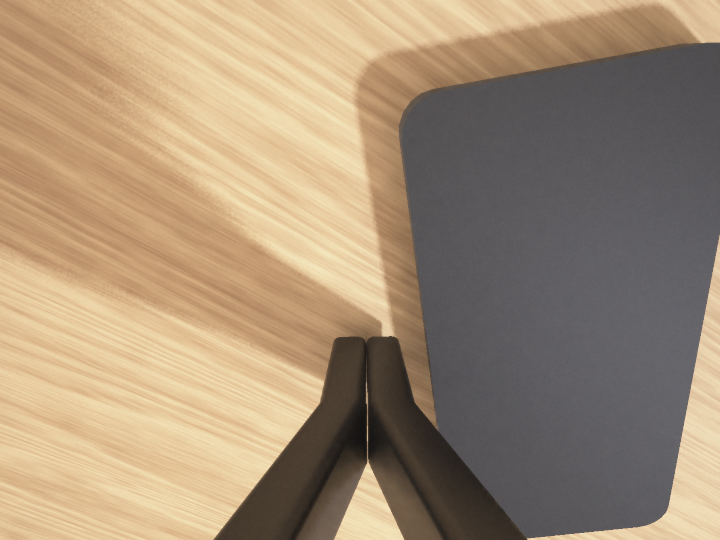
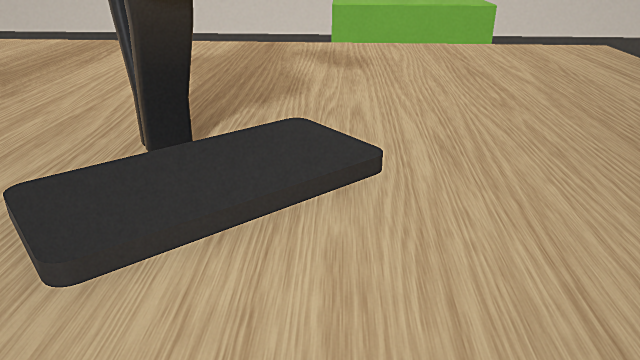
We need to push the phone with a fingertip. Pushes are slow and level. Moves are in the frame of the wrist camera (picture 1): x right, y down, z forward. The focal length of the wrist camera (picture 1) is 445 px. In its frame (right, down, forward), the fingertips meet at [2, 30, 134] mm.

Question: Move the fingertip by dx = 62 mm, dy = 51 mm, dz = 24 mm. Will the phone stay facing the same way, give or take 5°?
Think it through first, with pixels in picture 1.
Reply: The push goes from [366, 369] to [540, 497].
In picture 1, it goes mostly right.
The center of mass is at [556, 352].
The push's line passes below the center of mass.
Pushing right, below the center of mass, turns it counterclockwise.
Answer: No
